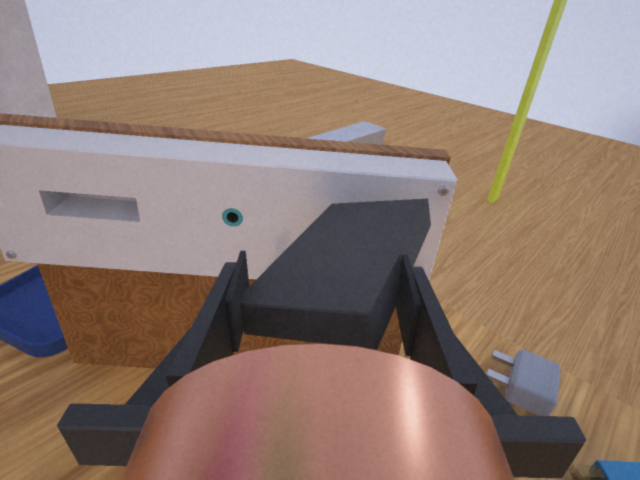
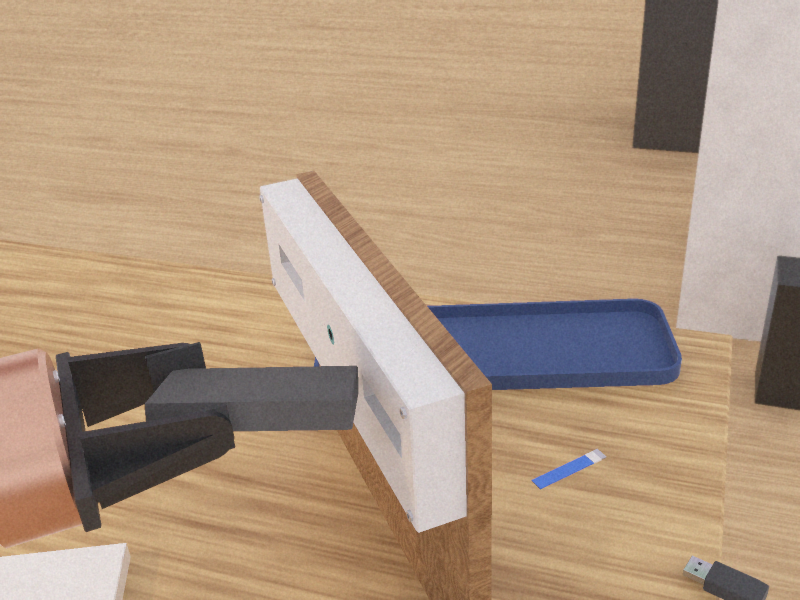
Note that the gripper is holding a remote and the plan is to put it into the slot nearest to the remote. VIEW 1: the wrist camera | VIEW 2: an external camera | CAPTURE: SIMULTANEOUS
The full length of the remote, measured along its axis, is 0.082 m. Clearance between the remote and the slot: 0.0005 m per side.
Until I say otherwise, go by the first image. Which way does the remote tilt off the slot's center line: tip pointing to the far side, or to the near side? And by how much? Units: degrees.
Far side, 9°
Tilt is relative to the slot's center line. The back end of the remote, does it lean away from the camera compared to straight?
No
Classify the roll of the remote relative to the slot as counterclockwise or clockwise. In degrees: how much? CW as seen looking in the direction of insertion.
Counterclockwise, 18°
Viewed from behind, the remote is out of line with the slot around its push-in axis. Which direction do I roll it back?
Clockwise
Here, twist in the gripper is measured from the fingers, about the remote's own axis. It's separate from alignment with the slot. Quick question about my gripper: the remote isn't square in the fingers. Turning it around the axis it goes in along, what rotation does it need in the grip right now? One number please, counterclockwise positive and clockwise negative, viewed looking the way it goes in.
-14°
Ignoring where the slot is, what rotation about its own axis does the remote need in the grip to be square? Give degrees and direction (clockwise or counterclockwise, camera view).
14° clockwise
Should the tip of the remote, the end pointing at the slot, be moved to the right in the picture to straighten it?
No
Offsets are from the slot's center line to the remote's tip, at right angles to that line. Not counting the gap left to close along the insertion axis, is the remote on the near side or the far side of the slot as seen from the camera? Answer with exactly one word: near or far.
near
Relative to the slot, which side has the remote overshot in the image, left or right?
Right
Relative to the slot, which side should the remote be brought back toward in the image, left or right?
Left
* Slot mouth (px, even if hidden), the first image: (372, 228)
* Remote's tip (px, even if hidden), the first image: (379, 213)
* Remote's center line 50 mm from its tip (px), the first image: (339, 270)
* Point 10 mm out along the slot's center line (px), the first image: (373, 239)
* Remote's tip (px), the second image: (355, 395)
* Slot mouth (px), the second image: (381, 415)
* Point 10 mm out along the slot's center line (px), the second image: (359, 421)
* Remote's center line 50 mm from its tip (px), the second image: (235, 398)
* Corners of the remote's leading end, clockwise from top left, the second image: (357, 367), (358, 391), (352, 427), (351, 400)
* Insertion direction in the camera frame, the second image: [0.92, -0.24, 0.29]
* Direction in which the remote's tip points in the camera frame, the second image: [1.00, -0.02, -0.02]
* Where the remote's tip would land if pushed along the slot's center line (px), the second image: (379, 388)
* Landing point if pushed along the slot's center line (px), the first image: (377, 202)
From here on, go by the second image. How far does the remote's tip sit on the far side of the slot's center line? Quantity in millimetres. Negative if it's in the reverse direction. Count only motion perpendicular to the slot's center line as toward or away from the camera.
-9.5
